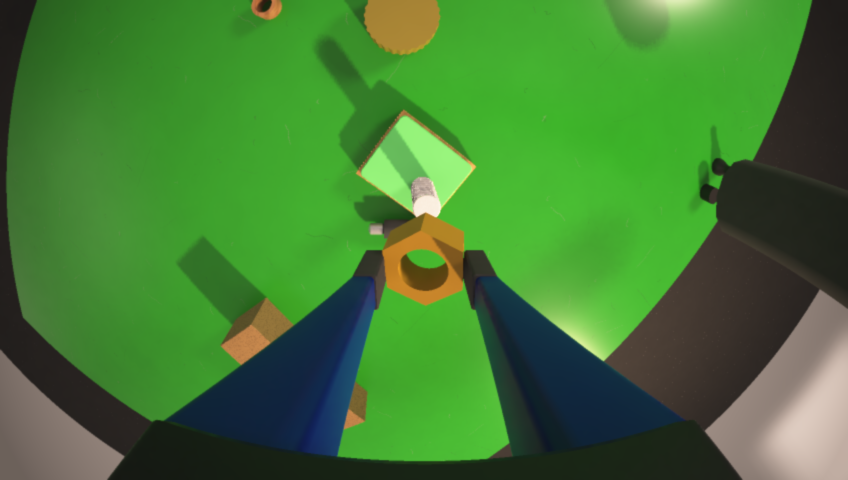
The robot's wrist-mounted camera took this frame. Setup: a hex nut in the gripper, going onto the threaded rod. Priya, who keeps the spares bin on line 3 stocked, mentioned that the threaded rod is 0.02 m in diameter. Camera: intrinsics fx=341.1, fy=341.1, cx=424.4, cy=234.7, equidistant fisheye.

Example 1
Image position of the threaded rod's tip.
[426, 208]
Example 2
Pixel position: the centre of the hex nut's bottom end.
[427, 249]
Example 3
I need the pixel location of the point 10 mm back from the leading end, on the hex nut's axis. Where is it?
[425, 261]
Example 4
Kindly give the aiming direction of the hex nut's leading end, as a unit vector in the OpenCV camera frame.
[0.12, -0.48, 0.87]
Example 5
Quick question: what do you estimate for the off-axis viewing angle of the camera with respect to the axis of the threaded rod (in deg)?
19
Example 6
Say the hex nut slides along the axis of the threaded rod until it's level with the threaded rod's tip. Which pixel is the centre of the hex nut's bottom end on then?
[418, 194]
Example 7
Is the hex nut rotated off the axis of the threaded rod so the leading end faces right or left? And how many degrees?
11° right
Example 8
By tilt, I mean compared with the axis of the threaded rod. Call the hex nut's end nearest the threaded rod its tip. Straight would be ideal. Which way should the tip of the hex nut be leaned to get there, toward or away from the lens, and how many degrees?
Away from the lens, 4°
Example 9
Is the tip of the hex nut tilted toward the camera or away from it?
toward
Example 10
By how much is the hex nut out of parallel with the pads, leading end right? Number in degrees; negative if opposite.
7
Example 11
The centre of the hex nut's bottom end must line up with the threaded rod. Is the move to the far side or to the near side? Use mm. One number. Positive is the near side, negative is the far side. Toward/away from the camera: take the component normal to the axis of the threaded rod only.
-11
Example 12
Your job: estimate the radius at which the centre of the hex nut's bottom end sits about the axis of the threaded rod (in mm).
12
